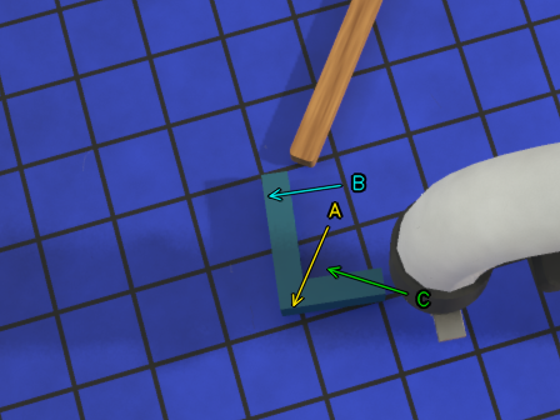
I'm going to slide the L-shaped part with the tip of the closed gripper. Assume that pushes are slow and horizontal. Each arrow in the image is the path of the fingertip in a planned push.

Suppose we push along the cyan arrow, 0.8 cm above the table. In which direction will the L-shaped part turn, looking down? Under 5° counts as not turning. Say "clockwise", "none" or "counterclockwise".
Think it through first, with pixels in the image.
The push goes from (340, 185) to (270, 196).
In the image, it goes mostly left.
The center of mass is at (306, 260).
The push's line passes above the center of mass.
Pushing left, above the center of mass, turns it counterclockwise.
Answer: counterclockwise
